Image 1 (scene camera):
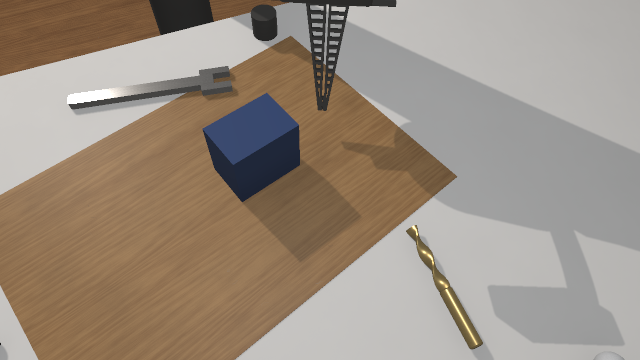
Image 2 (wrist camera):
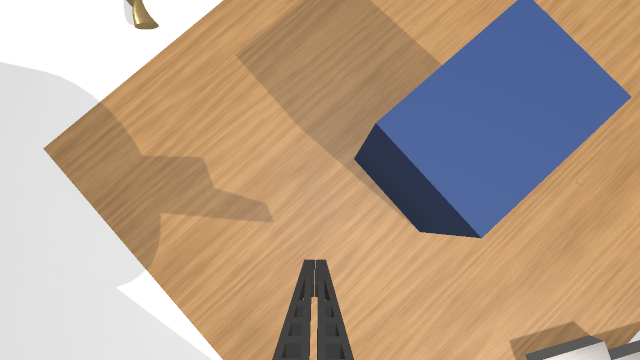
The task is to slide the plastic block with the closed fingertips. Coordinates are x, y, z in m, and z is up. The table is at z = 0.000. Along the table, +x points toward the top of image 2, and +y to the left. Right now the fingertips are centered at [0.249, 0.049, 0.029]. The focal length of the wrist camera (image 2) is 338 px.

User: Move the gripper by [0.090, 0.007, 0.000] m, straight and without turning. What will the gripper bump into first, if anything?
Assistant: Nothing
